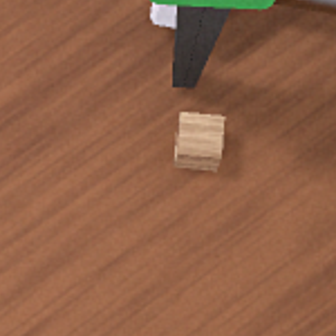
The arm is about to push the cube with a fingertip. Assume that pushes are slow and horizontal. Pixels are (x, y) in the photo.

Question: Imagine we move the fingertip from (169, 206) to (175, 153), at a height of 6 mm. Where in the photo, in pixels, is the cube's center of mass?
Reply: (198, 141)

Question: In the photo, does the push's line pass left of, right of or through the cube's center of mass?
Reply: Left of it

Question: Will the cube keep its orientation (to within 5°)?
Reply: No
